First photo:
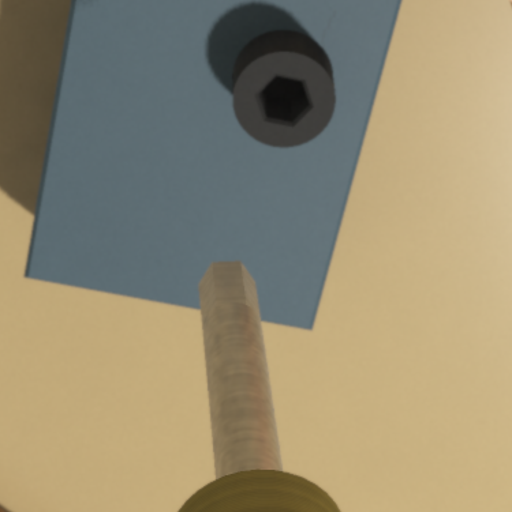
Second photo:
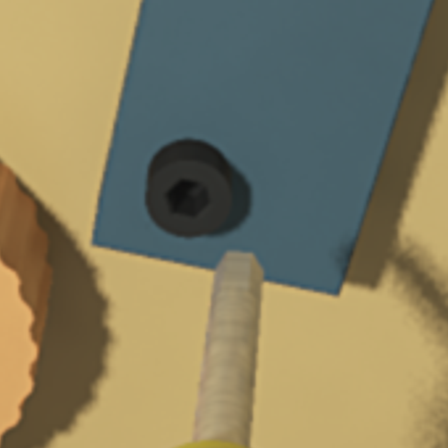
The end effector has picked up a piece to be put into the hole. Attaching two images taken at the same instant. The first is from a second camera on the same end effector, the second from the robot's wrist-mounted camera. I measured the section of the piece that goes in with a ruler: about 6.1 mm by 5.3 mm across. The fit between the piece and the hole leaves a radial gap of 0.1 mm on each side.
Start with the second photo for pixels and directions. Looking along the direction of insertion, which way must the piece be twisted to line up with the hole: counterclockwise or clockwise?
clockwise

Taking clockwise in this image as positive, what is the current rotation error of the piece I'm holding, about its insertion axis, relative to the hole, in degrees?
-13°

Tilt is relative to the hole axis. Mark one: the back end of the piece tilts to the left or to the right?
left

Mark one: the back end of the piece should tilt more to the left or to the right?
right

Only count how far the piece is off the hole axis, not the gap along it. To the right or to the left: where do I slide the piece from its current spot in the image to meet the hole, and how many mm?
To the left, 6.9 mm

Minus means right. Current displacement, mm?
-6.9 mm

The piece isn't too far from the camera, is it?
No, it isn't.

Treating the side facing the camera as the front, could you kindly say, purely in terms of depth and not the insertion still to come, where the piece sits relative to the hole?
In front of it

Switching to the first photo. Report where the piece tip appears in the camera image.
[226, 281]

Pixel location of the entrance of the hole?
[284, 100]

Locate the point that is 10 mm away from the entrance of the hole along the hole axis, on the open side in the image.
[286, 134]

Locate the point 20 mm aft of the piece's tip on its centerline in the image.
[238, 379]

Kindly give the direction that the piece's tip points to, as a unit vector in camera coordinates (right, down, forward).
[-0.10, -0.51, 0.85]

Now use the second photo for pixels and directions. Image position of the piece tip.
[239, 269]

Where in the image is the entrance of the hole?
[188, 199]

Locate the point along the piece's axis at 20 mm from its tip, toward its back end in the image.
[230, 356]

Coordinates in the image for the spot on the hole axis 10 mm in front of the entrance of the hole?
[187, 232]

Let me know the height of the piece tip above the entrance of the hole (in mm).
32.9

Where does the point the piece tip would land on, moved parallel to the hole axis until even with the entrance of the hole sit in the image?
[237, 156]

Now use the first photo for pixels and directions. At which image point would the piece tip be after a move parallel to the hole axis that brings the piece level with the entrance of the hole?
[227, 153]

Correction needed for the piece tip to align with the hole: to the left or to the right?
Right
